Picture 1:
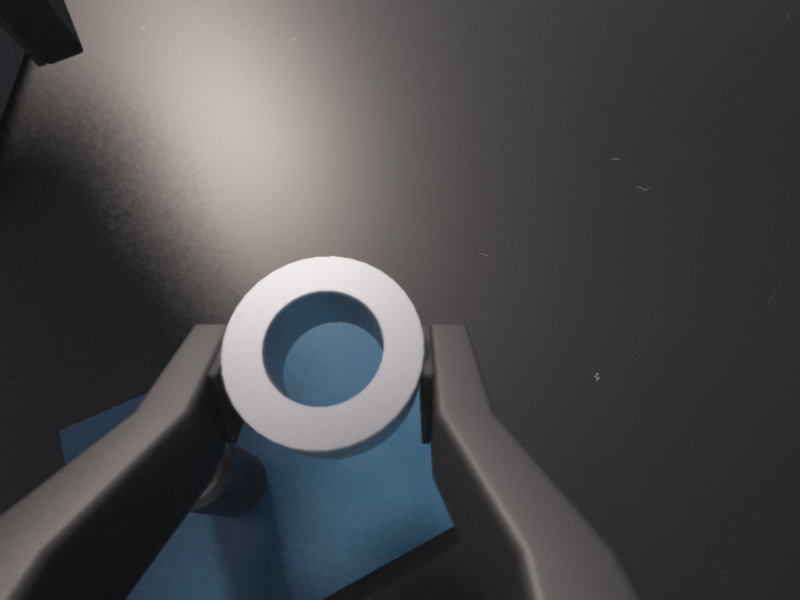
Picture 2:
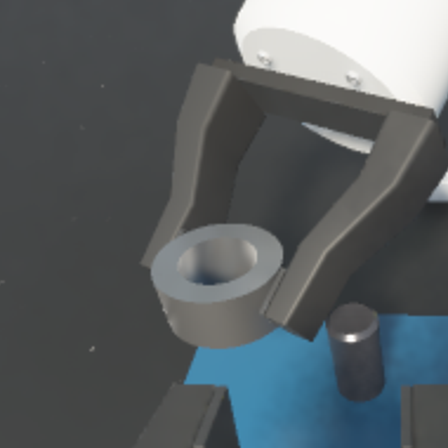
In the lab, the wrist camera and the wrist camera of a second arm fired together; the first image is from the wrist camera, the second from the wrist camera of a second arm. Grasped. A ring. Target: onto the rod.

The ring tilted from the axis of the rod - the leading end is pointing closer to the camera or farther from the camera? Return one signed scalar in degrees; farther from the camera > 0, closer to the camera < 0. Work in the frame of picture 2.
-2.0
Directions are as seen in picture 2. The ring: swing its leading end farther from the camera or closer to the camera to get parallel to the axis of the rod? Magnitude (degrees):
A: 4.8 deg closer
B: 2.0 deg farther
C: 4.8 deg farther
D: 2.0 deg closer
B
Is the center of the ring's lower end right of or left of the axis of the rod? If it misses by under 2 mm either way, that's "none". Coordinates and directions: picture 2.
Left
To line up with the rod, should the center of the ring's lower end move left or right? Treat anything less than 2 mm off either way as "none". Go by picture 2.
Right
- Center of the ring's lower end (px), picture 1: (334, 370)
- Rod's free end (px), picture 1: (189, 467)
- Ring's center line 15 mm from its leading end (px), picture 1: (325, 351)
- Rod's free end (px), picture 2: (351, 318)
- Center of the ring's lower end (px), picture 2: (231, 306)
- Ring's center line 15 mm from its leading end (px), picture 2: (220, 270)
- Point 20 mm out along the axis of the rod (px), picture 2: (344, 273)
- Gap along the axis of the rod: 8.7 mm
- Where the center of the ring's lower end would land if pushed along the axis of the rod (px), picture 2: (237, 325)
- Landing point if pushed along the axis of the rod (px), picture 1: (338, 381)
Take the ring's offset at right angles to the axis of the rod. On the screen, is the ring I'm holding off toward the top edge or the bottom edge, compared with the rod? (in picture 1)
top
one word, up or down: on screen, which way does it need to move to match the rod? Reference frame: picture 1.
down
